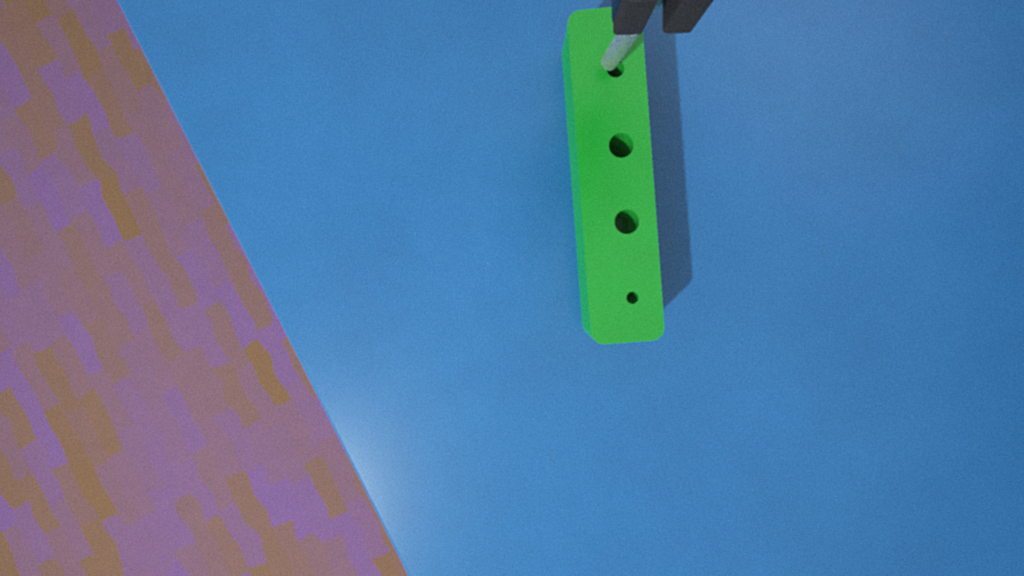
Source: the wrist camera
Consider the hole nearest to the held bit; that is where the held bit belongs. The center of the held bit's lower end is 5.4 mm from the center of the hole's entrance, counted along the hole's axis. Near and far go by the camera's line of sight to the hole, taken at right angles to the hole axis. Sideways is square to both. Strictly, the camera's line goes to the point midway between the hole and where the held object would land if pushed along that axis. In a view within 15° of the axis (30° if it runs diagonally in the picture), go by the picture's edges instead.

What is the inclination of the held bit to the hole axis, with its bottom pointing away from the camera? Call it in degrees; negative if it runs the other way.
3

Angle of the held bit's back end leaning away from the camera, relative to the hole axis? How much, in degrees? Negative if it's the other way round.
-3

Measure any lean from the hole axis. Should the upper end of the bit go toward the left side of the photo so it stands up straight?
Yes

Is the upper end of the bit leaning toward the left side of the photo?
No

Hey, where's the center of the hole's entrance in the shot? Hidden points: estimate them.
(615, 68)

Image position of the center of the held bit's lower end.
(609, 62)

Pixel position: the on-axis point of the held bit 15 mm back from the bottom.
(617, 49)

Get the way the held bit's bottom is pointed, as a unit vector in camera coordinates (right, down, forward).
[-0.02, -0.10, 0.99]

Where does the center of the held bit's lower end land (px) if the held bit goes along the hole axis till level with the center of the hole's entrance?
(606, 67)

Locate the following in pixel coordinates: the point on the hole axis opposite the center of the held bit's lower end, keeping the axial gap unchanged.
(617, 63)

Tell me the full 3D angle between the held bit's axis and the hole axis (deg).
5

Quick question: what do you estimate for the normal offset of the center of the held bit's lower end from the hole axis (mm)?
3.8
